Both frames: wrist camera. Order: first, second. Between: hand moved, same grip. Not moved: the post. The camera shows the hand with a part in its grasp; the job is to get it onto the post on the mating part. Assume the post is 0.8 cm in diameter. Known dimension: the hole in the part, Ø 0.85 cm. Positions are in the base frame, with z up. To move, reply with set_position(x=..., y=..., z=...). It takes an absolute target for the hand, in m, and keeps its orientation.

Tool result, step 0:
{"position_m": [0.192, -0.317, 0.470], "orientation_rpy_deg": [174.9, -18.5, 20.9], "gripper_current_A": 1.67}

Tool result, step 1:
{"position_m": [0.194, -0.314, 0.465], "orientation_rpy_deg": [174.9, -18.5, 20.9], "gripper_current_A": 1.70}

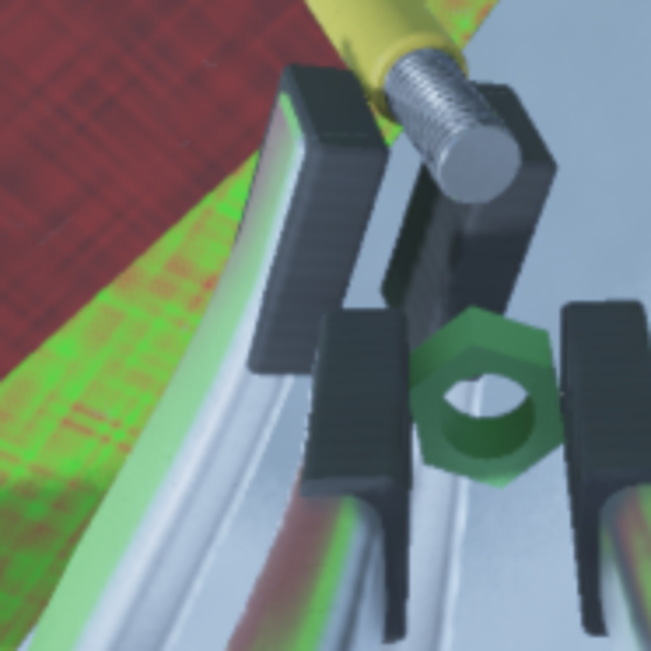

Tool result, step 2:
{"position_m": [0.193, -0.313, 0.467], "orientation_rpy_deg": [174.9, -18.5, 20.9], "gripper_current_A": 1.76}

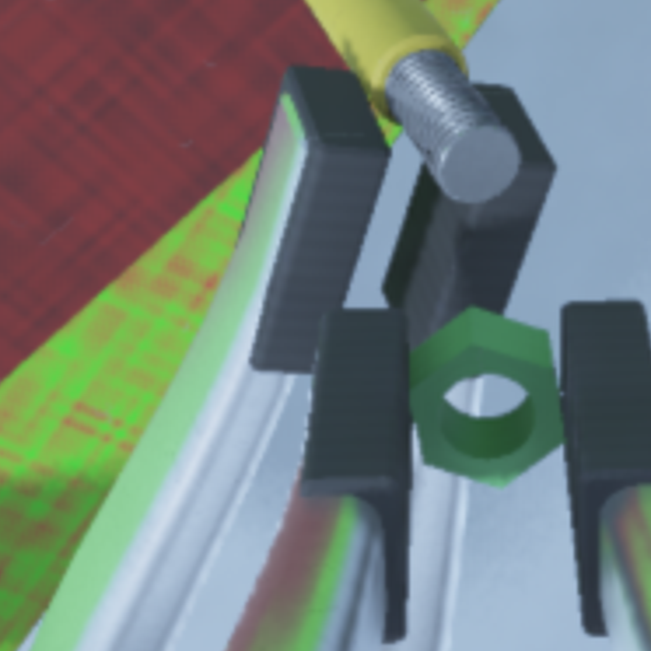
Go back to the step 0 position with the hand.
set_position(x=0.192, y=-0.317, z=0.470)
